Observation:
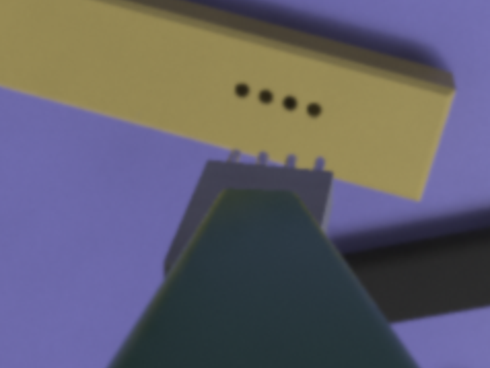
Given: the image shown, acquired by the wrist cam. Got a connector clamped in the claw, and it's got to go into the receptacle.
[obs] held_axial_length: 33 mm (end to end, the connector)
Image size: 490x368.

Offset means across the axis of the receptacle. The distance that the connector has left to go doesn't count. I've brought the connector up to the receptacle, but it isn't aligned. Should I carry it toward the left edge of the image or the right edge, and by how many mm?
The left edge, 1.1 mm
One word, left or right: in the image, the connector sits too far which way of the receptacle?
right
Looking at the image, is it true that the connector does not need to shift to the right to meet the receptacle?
Yes
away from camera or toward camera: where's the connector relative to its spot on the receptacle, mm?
toward camera, 2.5 mm
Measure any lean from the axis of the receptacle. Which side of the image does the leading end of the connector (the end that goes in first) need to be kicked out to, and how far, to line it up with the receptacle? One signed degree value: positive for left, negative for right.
4°
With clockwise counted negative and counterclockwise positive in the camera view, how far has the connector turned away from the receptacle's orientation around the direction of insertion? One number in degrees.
+13°
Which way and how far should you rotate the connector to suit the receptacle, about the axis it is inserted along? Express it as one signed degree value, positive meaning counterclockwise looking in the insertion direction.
-13°
